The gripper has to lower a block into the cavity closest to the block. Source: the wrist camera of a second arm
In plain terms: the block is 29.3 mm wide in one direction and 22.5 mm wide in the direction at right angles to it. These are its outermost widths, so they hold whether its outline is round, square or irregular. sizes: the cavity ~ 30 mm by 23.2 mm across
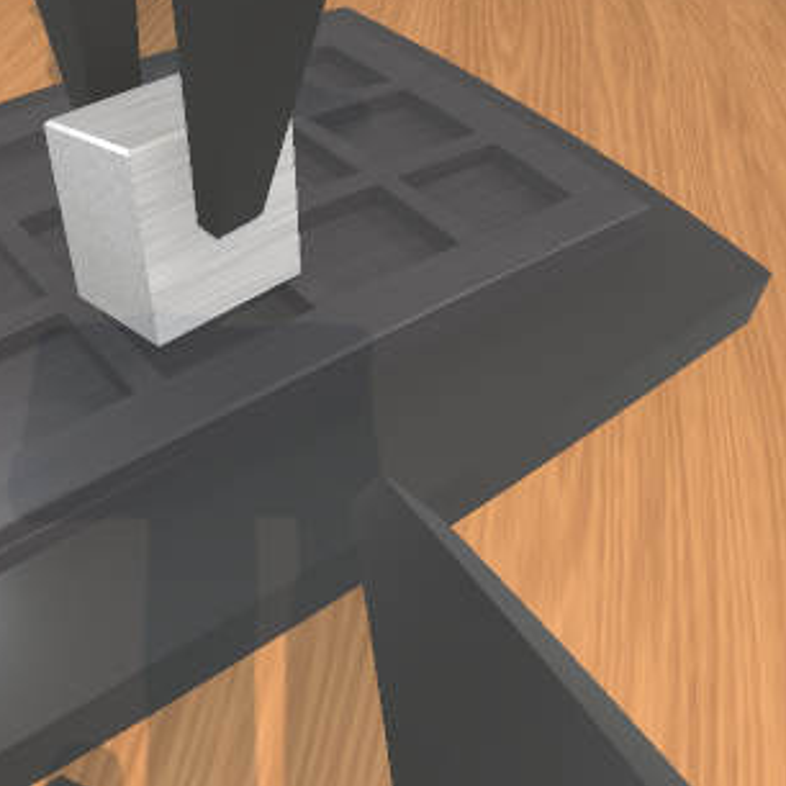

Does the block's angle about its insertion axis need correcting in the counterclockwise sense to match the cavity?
No.
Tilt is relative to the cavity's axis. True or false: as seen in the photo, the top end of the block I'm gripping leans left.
True
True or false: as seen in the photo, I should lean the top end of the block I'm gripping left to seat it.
False
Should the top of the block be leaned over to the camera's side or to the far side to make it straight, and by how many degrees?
To the camera's side, 9 degrees.
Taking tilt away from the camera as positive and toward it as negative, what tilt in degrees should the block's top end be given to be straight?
-9°
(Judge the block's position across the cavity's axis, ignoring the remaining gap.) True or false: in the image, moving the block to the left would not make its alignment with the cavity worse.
False
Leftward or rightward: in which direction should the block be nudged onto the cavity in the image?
Rightward
